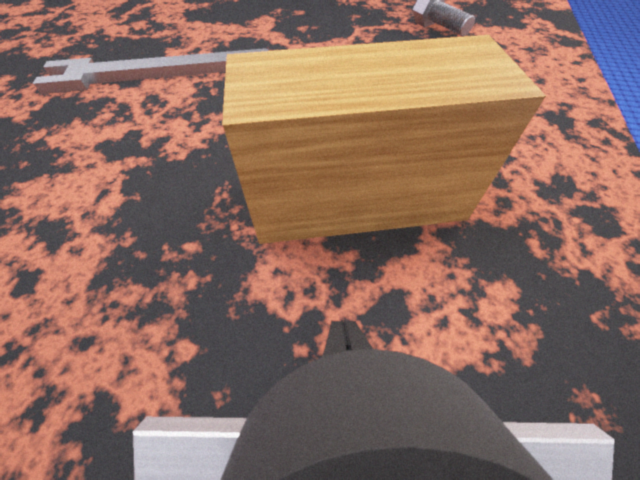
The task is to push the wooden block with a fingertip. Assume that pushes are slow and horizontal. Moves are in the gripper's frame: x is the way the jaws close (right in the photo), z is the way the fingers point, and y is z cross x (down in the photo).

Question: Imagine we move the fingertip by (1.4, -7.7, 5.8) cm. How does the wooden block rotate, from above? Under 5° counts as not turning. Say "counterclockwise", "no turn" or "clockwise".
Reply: no turn

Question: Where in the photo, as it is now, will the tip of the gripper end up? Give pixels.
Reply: (359, 191)

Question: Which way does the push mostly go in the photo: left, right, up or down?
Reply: up

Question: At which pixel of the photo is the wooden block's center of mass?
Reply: (364, 148)

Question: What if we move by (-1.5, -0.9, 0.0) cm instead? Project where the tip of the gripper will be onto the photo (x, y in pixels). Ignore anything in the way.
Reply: (314, 312)
